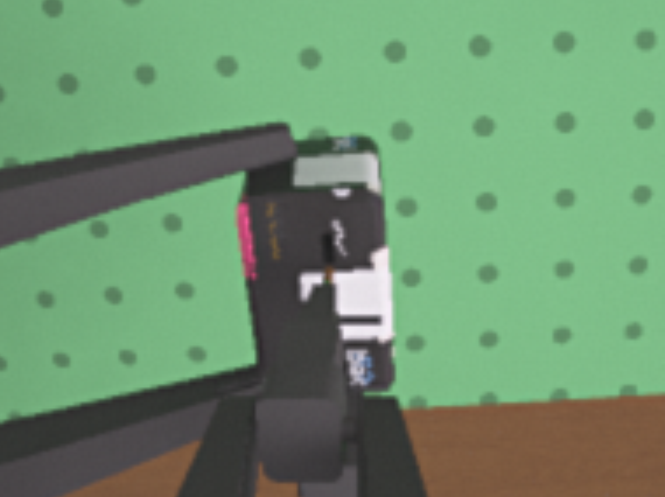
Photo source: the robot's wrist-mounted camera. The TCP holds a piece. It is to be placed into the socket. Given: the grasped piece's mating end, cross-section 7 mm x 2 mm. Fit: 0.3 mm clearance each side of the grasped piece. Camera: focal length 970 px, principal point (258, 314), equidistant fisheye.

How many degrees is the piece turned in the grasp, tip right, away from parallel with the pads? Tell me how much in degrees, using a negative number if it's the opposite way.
4

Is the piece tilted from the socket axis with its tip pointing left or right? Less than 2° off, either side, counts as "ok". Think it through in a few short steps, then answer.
Tip at (329, 281)
50 mm back along its center line: (301, 432)
If it were straight, that would be at (324, 432)
The difference has a component of 23.3 px left
At about 6.38 px/mm, that's 23.3 / 6.38 = 3.7 mm
Its rear end leans asin(3.7 / 50) = 4° that way, so its tip points right
Answer: Right

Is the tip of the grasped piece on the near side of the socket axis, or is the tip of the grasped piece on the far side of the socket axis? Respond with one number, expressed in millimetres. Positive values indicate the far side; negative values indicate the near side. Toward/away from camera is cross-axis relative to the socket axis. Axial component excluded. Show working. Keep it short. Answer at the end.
Tip at (329, 281), socket at (327, 248)
Gap along the axis ≈ 11.0 mm
Pushed straight in, it lands at (330, 256)
Its miss has a component of 7.7 px to the far side
Scale that way ≈ 4.26 px/mm
Offset = 7.7 / 4.26 = 1.8 mm
Answer: 1.8
